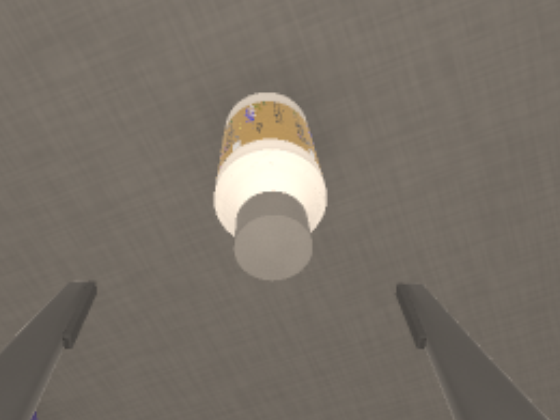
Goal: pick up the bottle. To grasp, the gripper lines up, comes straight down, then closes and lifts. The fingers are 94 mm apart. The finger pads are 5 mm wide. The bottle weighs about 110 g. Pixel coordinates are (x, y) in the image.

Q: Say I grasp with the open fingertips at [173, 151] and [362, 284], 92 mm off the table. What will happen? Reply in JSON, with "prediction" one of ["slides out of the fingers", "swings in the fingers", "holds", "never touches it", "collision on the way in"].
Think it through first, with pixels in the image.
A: Way in: clear.
The fingers overlap it by 12 mm from their tips.
Width at the pads: 27 mm
Once gripped, the pads press on it head-on.
Weight: about 110 g
Center of mass: [268, 168], 2 mm horizontally from the middle of where it's gripped
The pads can hold that.
Answer: {"prediction": "holds"}
